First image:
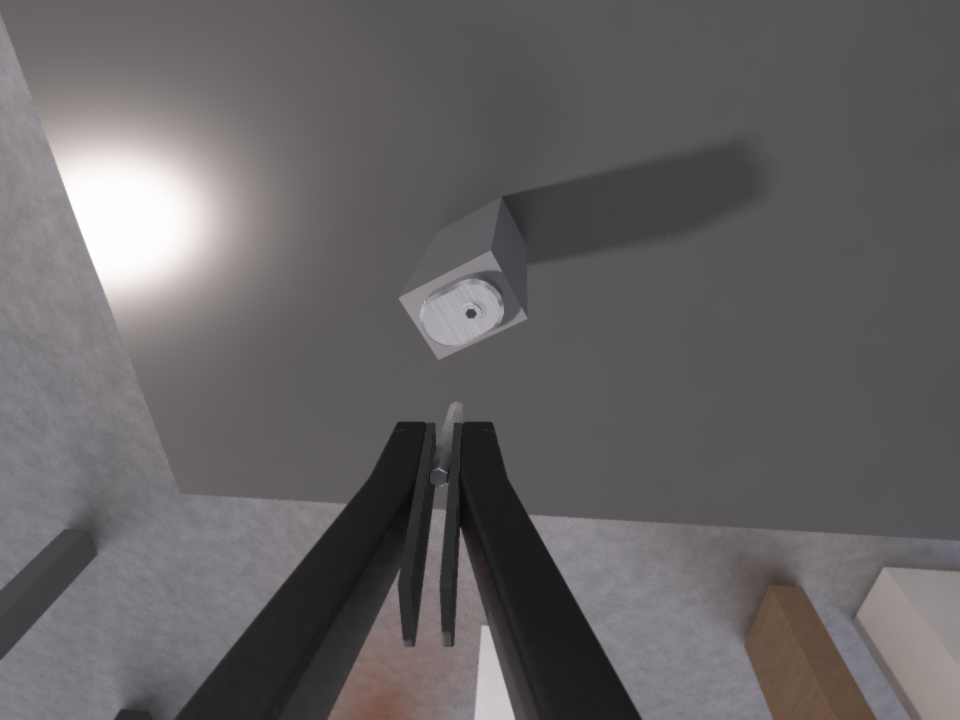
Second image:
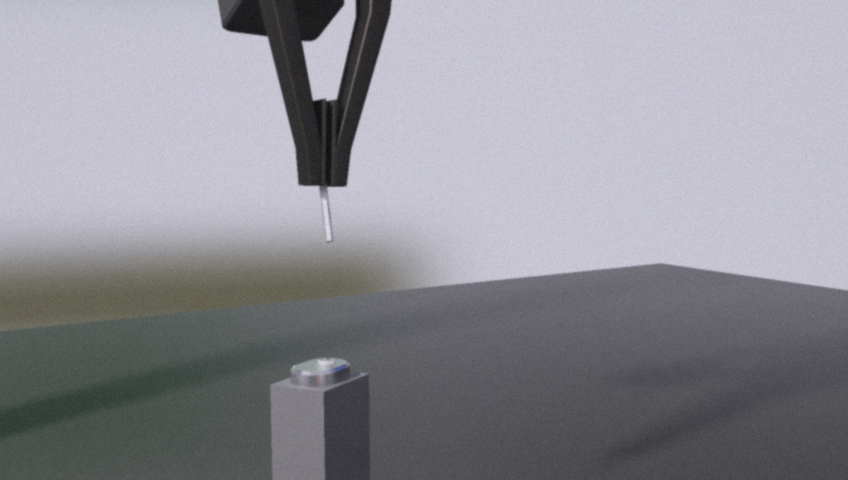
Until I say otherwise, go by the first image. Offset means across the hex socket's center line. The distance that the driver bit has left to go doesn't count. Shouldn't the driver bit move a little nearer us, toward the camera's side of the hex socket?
Yes
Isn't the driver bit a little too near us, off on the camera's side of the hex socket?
No
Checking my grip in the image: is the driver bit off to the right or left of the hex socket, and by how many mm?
Right, 2 mm
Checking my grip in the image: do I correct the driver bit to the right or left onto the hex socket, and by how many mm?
Left, 2 mm
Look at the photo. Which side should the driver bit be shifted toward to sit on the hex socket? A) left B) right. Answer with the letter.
A
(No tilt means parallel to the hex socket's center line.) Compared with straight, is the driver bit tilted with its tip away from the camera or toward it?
It's tilted with its tip away from the camera.
